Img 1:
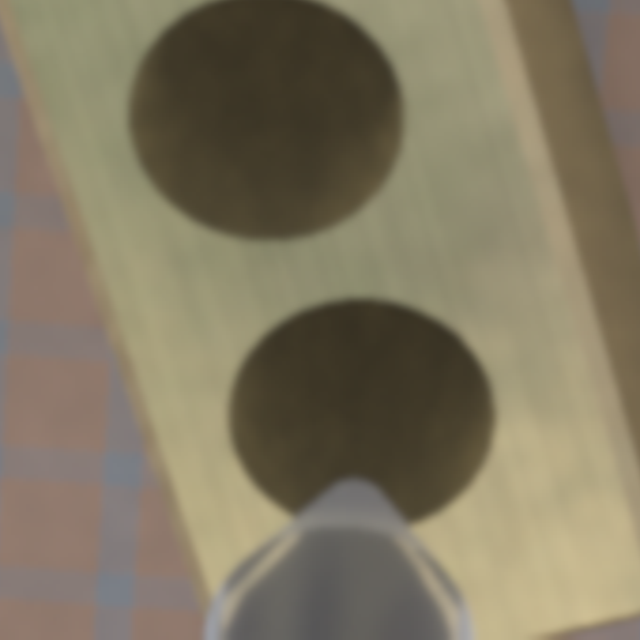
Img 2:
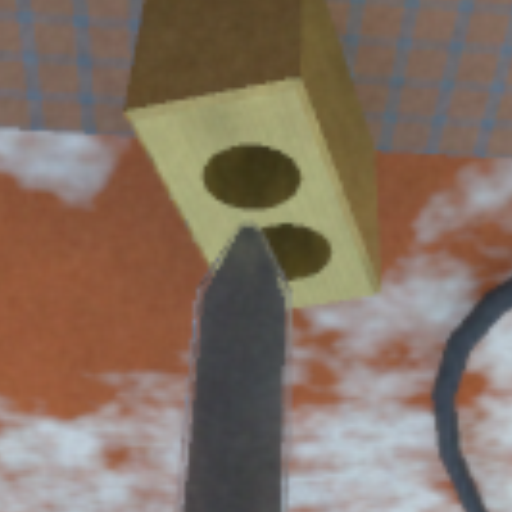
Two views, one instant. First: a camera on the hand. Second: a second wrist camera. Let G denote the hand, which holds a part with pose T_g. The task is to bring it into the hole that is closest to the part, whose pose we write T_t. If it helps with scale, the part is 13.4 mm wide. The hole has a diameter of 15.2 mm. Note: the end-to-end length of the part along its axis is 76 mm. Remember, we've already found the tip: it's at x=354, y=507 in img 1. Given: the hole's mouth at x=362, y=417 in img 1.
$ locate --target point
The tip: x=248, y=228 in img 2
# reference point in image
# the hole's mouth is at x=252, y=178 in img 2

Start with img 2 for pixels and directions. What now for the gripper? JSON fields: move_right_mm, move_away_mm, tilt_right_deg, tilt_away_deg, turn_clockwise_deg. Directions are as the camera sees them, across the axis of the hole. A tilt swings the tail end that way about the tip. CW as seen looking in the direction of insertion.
{"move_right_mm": 0.1, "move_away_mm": -0.3, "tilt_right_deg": 0, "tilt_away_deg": 0, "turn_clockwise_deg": 0}
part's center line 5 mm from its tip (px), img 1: x=348, y=561
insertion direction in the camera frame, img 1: [-0.04, -0.29, 0.96]
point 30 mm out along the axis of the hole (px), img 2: x=241, y=348
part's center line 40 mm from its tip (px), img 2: x=233, y=491
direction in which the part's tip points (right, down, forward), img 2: [-0.04, -0.67, 0.74]
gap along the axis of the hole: 9.6 mm
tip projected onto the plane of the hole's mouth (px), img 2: x=251, y=179
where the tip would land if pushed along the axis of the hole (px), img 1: x=363, y=413
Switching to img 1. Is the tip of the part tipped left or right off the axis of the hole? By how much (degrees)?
0 degrees
